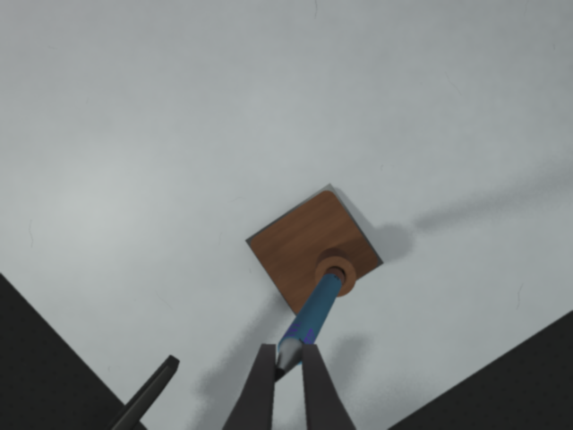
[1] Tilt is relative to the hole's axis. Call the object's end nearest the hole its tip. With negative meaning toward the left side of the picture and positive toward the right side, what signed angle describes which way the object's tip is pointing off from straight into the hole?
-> +11°
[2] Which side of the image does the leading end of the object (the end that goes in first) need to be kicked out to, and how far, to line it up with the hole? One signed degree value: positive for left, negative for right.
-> 11°
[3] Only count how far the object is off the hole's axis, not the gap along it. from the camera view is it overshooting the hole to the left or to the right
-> to the left
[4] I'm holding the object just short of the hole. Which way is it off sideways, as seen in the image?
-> Left.
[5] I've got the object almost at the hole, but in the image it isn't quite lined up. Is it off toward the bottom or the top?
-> top
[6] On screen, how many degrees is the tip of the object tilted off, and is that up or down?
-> 6°, up
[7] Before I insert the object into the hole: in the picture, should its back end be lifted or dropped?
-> Lifted
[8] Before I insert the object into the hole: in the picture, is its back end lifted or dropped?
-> Dropped
